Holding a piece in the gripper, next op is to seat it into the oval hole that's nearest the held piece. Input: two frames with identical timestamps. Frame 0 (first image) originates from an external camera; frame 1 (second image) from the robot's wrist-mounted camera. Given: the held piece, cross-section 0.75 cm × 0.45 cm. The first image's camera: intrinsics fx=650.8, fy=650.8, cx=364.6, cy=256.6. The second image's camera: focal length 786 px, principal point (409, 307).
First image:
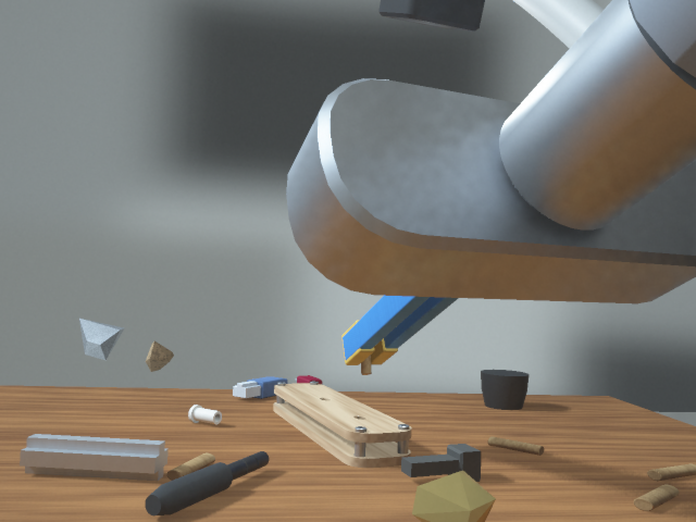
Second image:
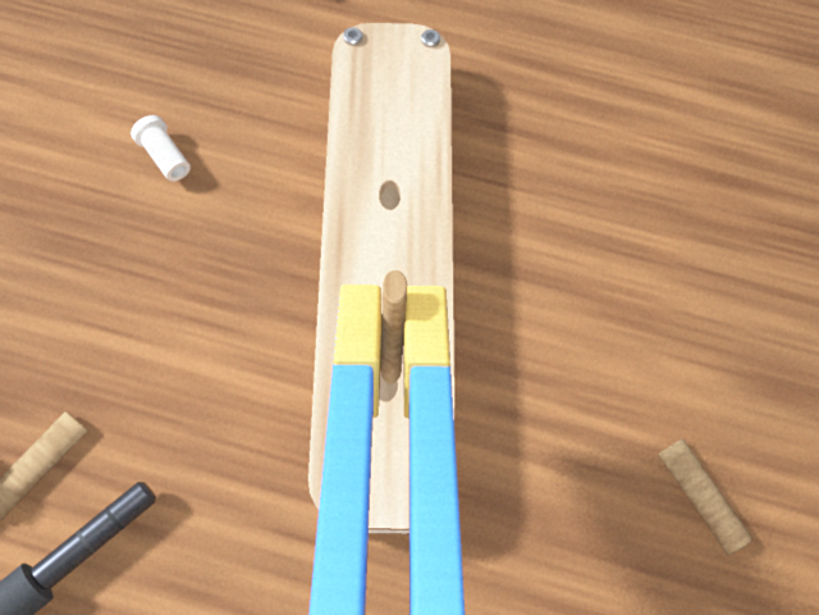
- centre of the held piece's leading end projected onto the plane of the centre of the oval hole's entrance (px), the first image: (364, 418)
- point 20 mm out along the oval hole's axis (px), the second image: (386, 356)
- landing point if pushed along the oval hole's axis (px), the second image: (390, 396)
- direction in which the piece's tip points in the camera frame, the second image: [-0.05, 0.60, 0.80]

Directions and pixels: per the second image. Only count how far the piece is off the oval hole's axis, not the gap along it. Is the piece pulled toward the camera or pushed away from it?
pulled

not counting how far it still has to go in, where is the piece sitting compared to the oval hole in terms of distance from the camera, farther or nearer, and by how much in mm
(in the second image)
nearer, 3.1 mm

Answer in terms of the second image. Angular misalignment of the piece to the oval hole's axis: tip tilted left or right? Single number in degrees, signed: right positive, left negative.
-1.3

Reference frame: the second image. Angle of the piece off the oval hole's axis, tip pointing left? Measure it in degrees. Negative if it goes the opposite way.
1.3
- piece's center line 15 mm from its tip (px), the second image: (393, 326)
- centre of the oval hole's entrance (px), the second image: (386, 383)
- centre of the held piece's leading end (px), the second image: (390, 369)
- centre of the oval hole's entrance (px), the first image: (360, 417)
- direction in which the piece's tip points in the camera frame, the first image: [0.05, 0.96, -0.29]

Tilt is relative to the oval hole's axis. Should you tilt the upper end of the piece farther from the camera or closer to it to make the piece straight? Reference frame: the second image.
closer

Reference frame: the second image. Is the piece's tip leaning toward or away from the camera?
It's leaning toward the camera.
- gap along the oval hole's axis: 21.6 mm
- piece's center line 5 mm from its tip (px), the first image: (366, 364)
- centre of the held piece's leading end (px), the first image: (366, 374)
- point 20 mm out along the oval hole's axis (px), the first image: (362, 376)
